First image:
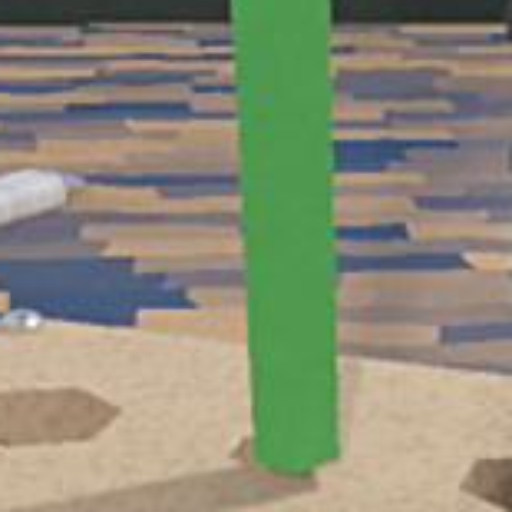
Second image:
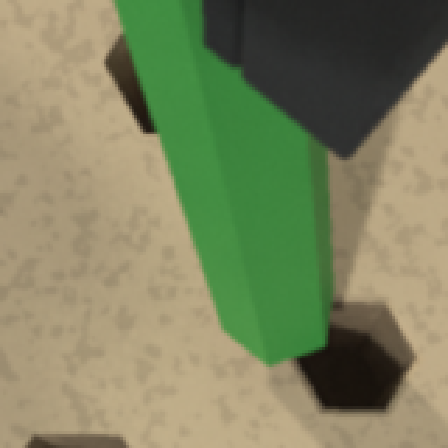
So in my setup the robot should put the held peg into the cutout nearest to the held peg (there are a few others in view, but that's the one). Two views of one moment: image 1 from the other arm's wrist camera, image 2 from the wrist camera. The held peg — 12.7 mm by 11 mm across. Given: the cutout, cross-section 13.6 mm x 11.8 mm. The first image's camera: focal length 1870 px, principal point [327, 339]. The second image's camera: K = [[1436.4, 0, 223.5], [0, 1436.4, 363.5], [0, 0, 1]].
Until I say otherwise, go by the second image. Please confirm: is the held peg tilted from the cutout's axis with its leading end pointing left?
No

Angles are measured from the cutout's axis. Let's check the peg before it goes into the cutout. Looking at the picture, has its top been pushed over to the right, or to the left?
Left

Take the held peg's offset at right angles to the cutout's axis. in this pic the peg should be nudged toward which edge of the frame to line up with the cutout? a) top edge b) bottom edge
b

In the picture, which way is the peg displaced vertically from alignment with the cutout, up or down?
Up

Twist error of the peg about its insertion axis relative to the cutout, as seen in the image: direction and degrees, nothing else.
counterclockwise 21°

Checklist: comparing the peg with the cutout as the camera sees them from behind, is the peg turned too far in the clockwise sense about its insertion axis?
No

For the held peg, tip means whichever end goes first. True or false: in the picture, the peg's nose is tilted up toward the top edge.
False

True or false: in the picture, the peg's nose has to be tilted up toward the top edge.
True
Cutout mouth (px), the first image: [276, 448]
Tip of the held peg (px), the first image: [295, 449]
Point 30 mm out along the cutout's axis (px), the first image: [276, 234]
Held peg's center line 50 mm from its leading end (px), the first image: [282, 85]
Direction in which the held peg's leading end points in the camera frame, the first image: [0.02, 0.87, 0.49]
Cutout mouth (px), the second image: [355, 355]
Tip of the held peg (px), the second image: [278, 311]
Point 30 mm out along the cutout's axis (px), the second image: [385, 309]
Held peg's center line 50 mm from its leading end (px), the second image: [242, 112]
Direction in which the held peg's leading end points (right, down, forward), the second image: [0.09, 0.25, 0.96]
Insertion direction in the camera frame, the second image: [0.00, 0.13, 0.99]
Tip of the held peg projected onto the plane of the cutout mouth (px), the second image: [277, 317]
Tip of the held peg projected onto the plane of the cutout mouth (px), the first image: [295, 476]

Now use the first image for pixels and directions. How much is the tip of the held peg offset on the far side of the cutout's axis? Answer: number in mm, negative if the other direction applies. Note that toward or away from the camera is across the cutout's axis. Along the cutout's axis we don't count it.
-9.1

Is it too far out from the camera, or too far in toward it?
Too far in toward the camera, 9.1 mm.
